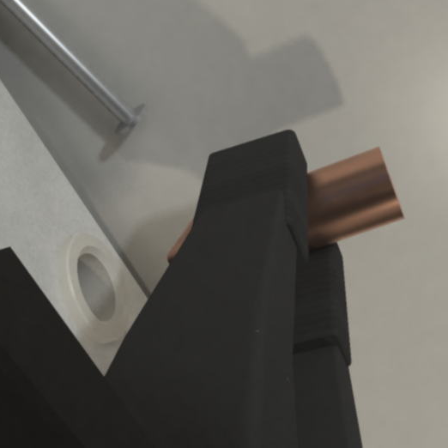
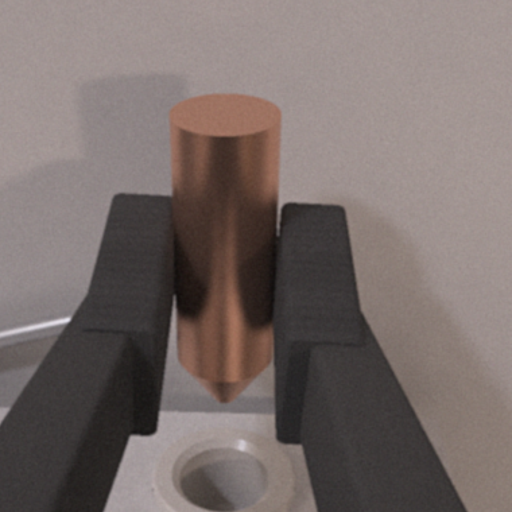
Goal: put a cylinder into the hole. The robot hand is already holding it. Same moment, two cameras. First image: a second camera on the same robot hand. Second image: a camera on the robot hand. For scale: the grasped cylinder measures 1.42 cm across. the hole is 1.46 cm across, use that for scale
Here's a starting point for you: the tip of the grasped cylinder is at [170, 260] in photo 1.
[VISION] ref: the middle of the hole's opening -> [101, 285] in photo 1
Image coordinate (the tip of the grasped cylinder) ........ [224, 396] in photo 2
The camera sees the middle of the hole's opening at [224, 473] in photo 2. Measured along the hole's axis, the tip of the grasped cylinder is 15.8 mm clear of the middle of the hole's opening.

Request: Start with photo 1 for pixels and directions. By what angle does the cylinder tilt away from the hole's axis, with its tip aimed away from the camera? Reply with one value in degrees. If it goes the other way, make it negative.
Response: 0
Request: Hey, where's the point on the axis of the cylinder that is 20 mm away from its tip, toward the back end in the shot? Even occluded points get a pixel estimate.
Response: [263, 228]
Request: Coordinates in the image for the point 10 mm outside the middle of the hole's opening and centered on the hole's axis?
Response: [144, 269]
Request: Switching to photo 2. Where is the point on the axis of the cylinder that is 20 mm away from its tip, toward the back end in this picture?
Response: [225, 286]
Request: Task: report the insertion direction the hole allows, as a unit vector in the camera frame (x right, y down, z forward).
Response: [0.00, 0.85, 0.52]
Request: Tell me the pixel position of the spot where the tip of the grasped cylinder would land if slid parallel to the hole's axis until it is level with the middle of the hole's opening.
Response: [224, 473]
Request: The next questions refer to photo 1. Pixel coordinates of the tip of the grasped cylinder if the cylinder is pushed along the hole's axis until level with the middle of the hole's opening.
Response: [101, 285]
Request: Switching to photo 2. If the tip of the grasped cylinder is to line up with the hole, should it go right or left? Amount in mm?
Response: 0.0 mm
